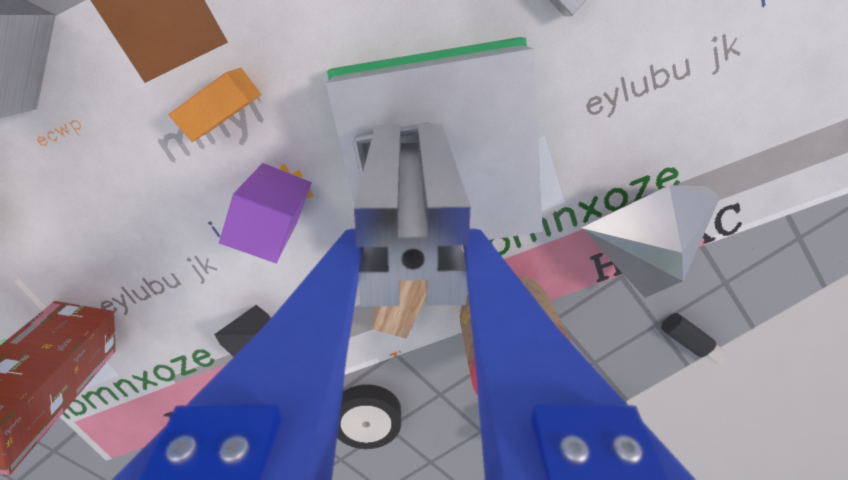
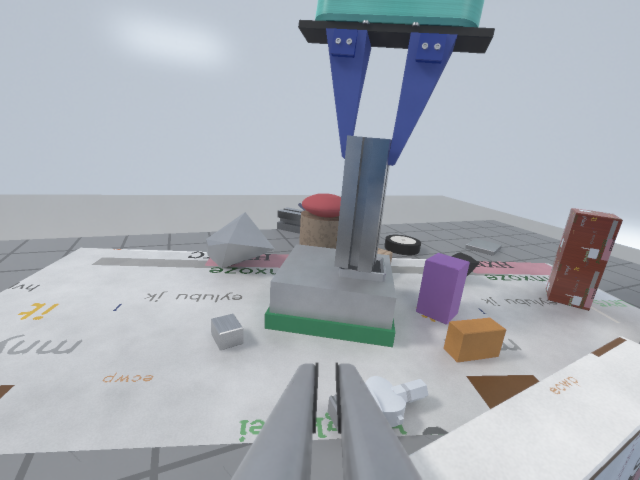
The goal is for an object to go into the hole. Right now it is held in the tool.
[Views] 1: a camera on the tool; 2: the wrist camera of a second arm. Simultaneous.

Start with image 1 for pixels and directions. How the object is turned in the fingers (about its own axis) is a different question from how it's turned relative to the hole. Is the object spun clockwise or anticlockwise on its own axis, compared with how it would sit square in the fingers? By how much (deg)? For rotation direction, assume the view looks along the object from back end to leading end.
0°
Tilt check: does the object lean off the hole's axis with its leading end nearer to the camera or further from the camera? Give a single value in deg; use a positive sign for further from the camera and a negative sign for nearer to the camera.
0
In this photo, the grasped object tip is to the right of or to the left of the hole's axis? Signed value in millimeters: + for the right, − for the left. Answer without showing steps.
4.5
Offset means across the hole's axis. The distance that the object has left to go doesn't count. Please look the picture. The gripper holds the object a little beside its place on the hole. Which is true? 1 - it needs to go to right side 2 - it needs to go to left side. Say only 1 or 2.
2
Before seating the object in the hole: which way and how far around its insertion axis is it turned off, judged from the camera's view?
clockwise 9°
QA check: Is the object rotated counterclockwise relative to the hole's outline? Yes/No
No
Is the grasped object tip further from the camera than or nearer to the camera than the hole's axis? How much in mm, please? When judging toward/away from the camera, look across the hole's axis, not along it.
7.2 mm nearer
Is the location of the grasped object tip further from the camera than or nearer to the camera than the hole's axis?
Nearer
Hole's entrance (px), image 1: (399, 171)
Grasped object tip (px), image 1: (409, 157)
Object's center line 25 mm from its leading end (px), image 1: (409, 173)
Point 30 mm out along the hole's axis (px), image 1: (399, 193)
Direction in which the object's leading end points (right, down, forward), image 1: [-0.04, -0.44, 0.90]
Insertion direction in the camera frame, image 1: [-0.04, -0.44, 0.90]
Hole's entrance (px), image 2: (362, 262)
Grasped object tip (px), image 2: (356, 263)
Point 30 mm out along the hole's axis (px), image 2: (366, 228)
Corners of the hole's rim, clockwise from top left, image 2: (346, 254), (380, 258), (381, 271), (343, 267)
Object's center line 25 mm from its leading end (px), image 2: (359, 234)
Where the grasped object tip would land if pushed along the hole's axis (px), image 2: (355, 264)
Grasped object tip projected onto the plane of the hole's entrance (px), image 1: (409, 156)
